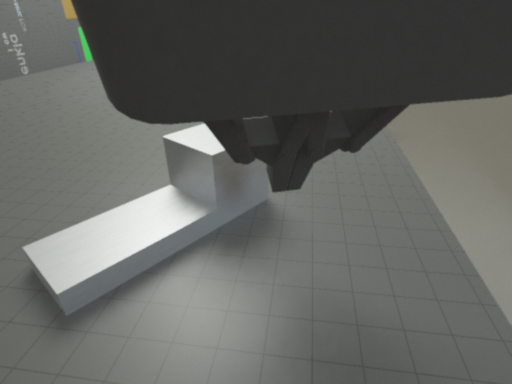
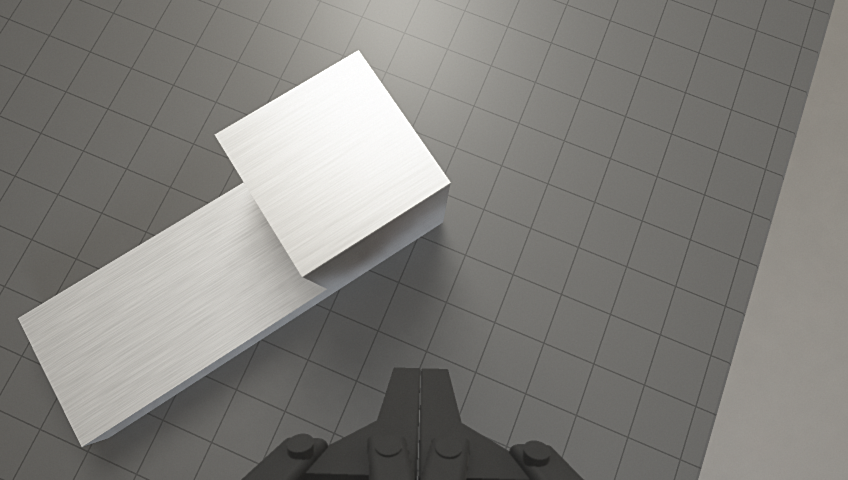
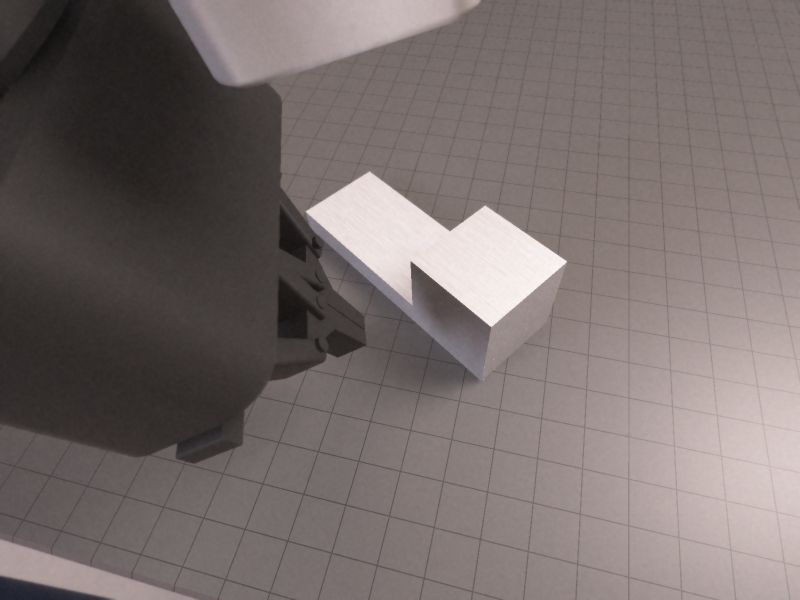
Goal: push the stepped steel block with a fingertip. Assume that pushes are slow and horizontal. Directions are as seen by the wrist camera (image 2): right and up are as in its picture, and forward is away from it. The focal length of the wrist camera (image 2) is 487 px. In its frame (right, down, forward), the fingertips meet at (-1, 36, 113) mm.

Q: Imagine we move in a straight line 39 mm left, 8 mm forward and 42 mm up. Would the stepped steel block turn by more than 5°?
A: No

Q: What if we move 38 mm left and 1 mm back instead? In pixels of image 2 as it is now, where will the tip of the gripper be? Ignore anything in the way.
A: (255, 394)

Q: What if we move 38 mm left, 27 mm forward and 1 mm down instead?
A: (291, 367)

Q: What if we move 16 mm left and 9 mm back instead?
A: (343, 406)

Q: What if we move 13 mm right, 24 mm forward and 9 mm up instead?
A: (465, 333)

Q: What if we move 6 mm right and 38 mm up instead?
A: (447, 228)
